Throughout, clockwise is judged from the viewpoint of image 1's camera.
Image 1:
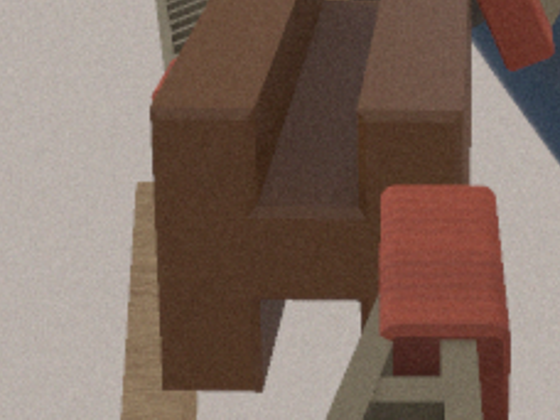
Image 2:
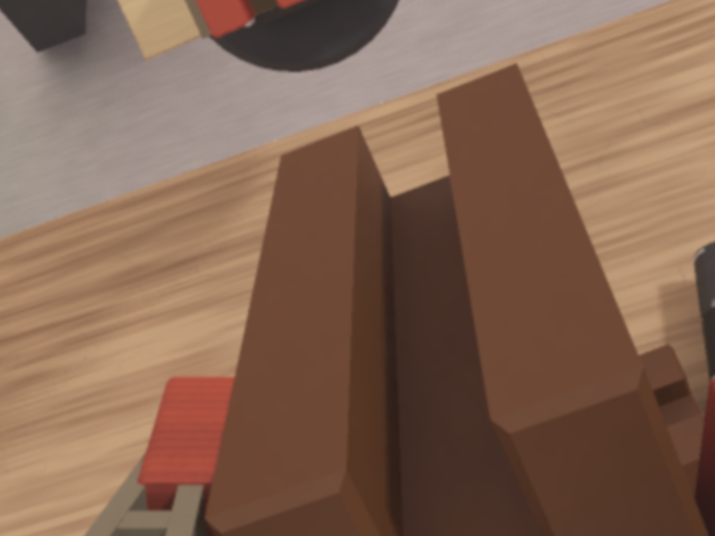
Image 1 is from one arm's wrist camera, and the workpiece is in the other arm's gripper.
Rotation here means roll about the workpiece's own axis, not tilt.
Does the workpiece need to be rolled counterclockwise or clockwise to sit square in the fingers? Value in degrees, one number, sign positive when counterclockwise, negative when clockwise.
+23
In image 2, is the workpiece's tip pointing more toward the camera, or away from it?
away
